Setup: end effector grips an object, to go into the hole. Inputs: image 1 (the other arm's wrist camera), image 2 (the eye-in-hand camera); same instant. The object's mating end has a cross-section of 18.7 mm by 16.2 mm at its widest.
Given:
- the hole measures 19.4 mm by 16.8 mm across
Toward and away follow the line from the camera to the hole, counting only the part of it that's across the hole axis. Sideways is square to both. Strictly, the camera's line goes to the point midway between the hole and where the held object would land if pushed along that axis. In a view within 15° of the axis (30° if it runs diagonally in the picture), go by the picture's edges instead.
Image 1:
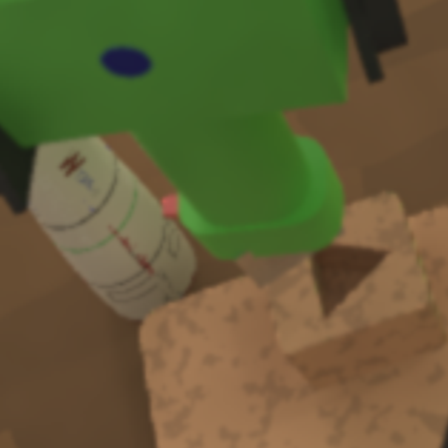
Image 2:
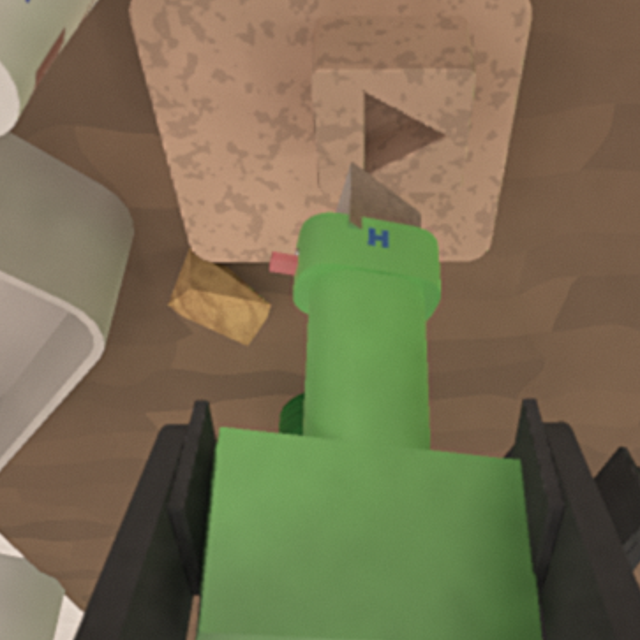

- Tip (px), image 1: [290, 239]
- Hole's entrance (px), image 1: [339, 268]
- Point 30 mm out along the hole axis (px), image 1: [294, 186]
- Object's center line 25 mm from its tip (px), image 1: [247, 178]
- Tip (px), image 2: [367, 200]
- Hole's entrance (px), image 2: [391, 137]
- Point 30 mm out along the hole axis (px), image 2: [395, 237]
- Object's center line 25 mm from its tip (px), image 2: [366, 307]
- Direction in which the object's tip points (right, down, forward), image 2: [0.00, -0.89, 0.45]
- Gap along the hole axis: 17.7 mm
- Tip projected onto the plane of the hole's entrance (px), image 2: [366, 144]
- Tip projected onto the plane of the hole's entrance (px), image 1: [317, 284]
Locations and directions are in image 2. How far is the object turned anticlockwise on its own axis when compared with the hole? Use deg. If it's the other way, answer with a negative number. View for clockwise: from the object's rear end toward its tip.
-15
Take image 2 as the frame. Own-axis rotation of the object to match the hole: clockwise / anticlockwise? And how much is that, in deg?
15° anticlockwise
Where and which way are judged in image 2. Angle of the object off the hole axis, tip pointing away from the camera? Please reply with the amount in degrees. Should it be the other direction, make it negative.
-8
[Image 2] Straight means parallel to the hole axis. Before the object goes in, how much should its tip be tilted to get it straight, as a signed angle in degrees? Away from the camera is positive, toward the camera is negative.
+8°
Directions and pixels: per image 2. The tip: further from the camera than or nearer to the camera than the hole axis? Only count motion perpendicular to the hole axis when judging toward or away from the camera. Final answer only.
Further
